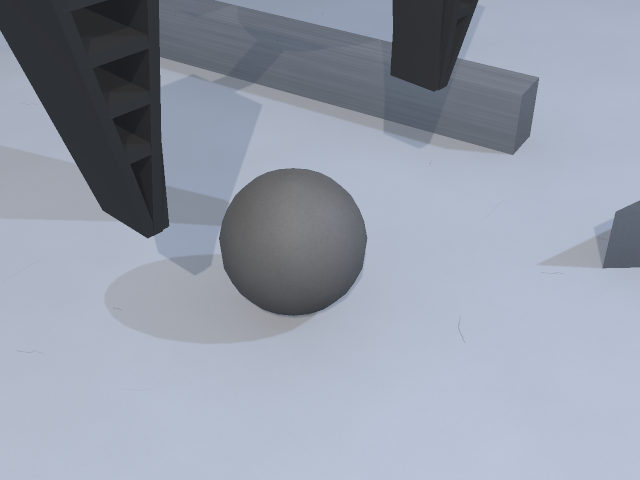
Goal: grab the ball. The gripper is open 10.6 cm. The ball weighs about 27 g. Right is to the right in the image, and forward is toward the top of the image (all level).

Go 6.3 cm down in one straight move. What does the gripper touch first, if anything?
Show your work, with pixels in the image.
Path of the gripper's tip: (295, 140) to (295, 315)
Height above the table: 5.5 cm to -0.8 cm
After 5.6 cm, a finger hits the table at (420, 238).
Answer: The table
